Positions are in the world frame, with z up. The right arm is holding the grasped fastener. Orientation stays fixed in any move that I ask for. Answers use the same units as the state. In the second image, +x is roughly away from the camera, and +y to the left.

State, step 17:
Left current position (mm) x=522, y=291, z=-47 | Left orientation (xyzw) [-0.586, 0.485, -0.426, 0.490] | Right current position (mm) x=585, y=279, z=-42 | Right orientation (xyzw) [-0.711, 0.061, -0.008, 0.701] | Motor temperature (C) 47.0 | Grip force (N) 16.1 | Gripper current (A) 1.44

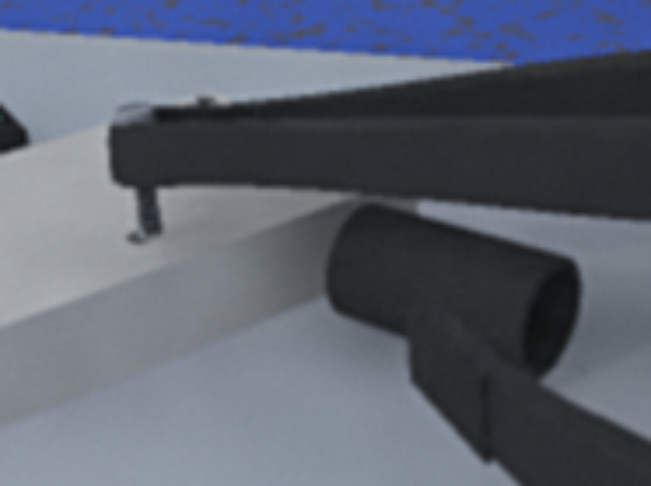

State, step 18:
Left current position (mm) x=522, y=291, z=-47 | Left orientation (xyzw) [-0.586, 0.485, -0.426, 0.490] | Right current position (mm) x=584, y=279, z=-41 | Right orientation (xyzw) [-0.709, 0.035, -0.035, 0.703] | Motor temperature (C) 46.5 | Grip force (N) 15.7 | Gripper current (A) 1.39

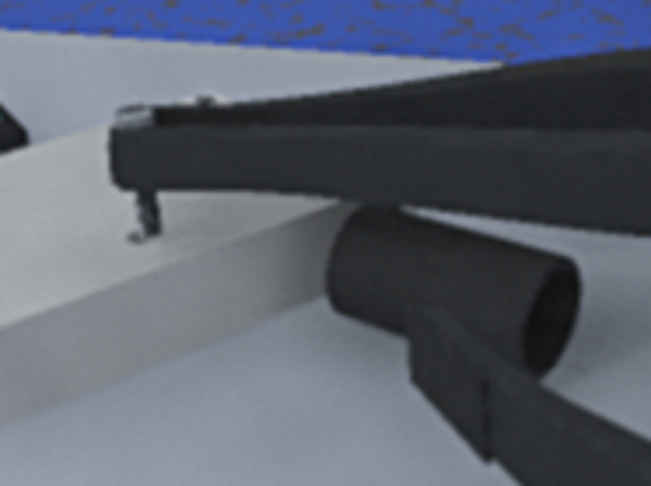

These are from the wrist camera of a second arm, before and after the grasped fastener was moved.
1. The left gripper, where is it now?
x=522, y=291, z=-47
